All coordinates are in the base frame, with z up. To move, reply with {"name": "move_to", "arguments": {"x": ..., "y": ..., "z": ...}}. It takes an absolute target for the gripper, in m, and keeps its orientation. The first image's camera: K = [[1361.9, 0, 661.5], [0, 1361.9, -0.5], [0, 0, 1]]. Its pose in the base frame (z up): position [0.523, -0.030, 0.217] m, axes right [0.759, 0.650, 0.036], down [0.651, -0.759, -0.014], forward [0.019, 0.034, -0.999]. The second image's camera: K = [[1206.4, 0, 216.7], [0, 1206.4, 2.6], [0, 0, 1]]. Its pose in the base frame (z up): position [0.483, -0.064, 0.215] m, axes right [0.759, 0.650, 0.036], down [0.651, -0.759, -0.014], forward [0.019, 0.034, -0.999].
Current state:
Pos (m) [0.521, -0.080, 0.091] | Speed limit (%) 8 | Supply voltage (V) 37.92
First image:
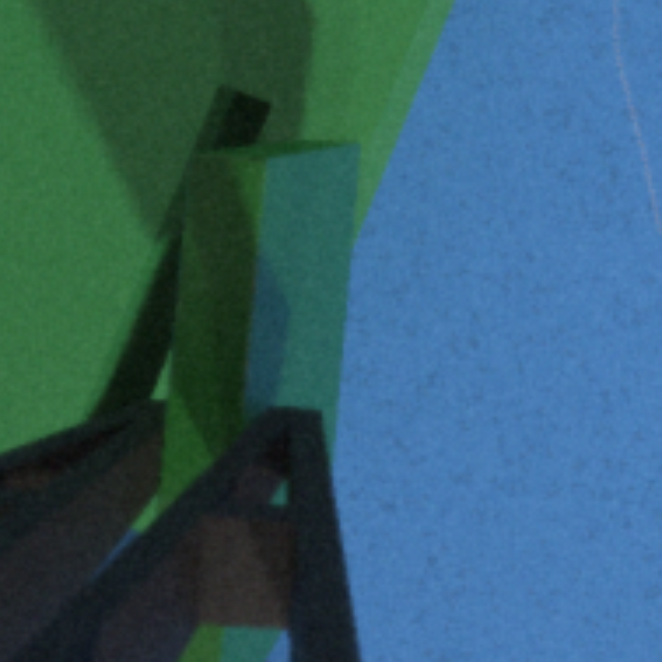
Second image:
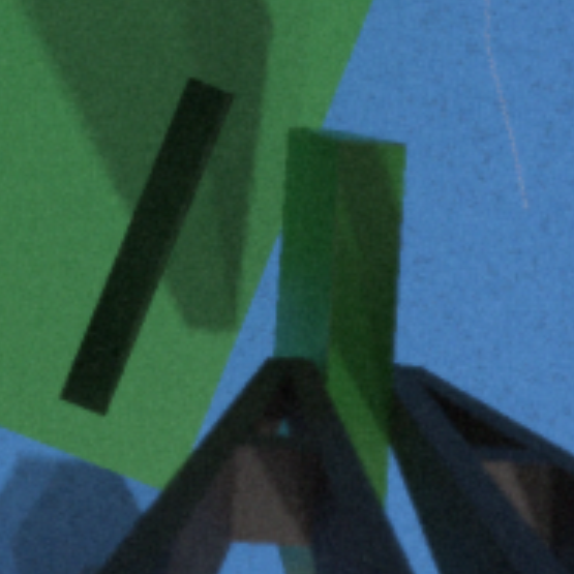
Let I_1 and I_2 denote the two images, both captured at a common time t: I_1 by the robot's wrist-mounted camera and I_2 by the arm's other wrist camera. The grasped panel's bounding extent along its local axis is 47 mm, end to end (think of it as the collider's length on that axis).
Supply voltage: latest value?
37.92 V
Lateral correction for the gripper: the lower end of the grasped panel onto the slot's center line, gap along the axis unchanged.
{"name": "move_to", "arguments": {"x": 0.501, "y": -0.088, "z": 0.091}}
